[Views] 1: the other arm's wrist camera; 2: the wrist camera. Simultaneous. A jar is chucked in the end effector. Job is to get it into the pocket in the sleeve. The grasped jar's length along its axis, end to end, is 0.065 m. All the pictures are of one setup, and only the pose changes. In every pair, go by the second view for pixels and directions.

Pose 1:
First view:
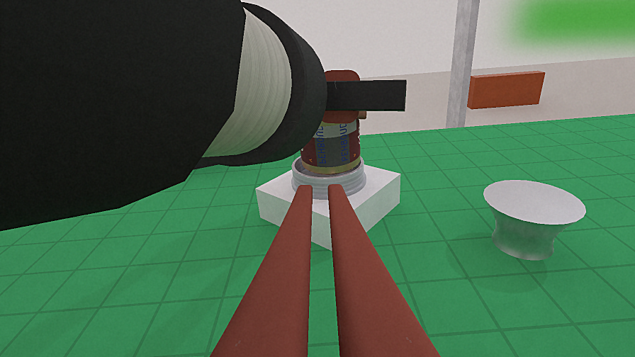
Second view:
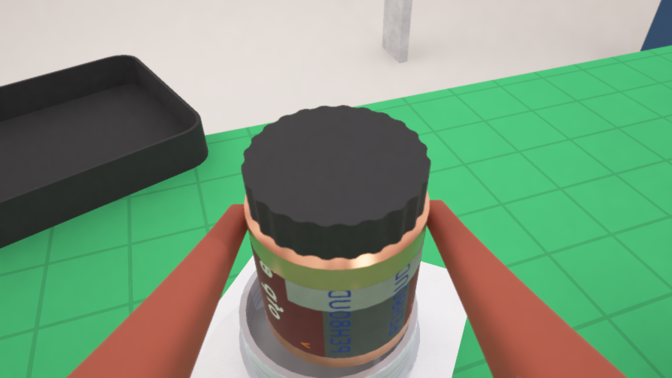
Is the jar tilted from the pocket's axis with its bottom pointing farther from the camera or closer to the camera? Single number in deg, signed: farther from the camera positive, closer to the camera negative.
3
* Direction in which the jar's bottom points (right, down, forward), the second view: [0.02, 0.73, 0.68]

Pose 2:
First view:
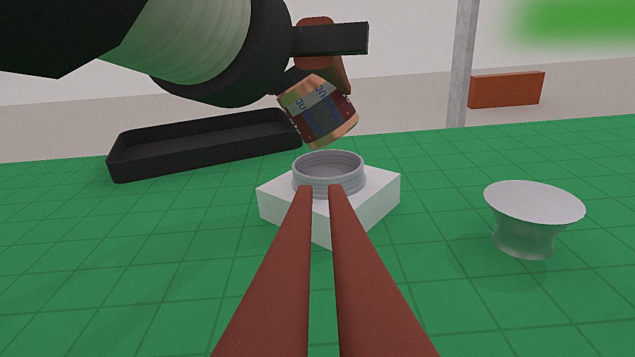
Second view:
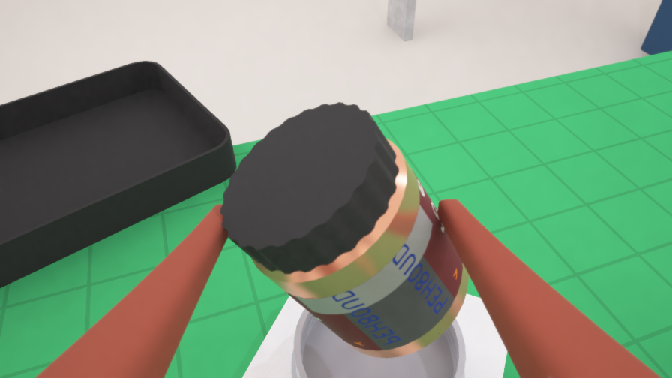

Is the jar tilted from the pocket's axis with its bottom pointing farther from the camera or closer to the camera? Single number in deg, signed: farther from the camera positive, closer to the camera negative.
8
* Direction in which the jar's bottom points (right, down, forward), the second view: [0.50, 0.60, 0.63]

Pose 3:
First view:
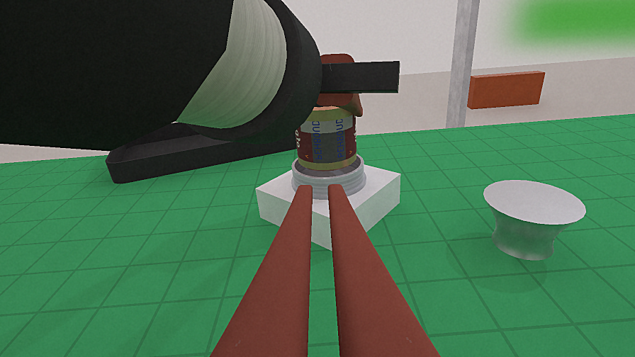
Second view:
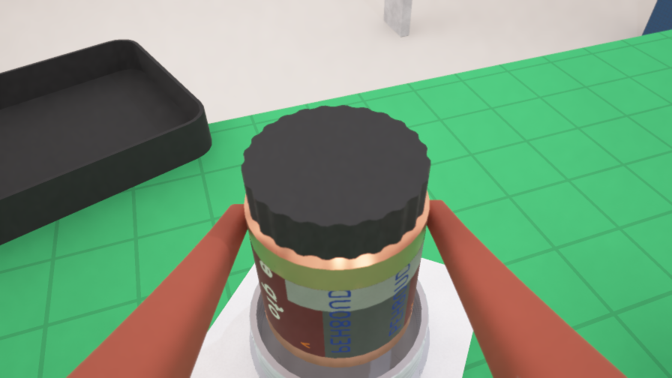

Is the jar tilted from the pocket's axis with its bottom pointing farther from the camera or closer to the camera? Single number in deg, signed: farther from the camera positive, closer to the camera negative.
0
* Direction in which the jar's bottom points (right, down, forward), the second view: [0.02, 0.73, 0.68]

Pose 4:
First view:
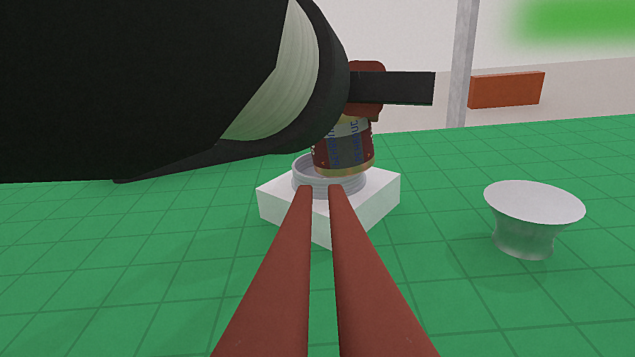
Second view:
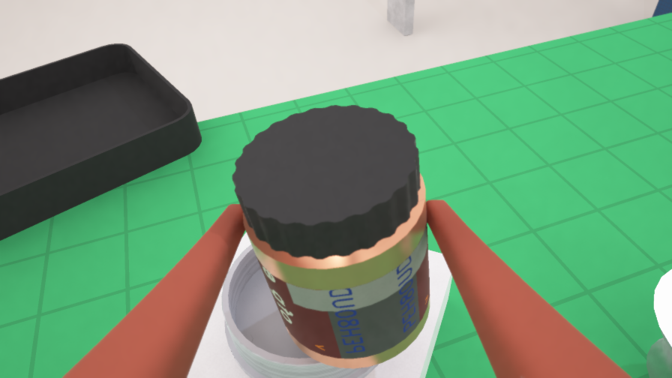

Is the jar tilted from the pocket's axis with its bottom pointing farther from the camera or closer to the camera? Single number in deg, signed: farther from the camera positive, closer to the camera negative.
-1
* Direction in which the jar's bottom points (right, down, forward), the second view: [0.16, 0.73, 0.66]
